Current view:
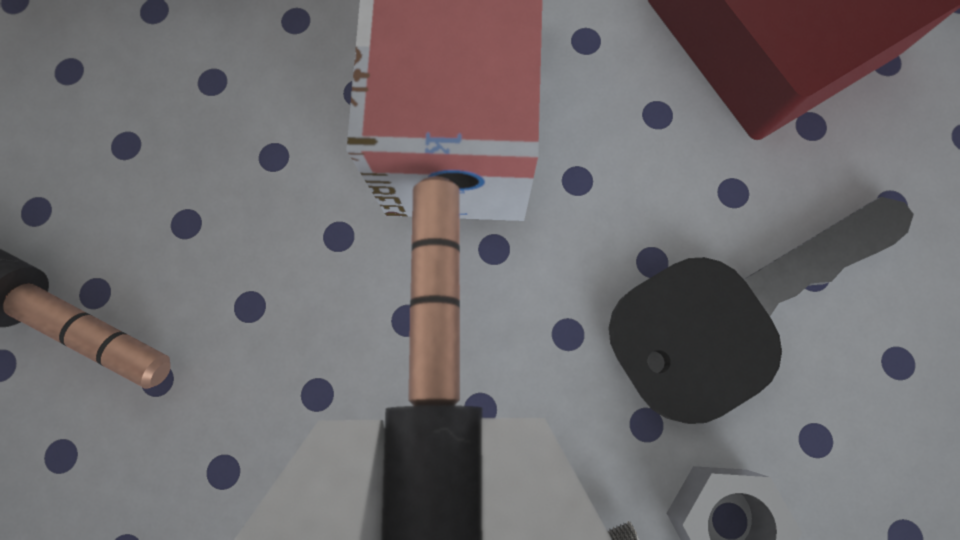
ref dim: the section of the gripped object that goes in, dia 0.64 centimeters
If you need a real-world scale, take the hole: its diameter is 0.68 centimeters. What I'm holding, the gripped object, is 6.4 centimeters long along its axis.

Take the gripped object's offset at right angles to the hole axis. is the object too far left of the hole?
yes
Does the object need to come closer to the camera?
No.
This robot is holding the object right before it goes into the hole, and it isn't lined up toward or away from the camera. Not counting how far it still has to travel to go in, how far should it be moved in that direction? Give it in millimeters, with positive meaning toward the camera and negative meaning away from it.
-4.7 mm
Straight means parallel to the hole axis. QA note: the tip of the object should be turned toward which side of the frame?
Right
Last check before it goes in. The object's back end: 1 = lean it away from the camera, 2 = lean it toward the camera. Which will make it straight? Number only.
1
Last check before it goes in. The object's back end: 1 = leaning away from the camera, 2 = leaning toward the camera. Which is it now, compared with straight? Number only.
2
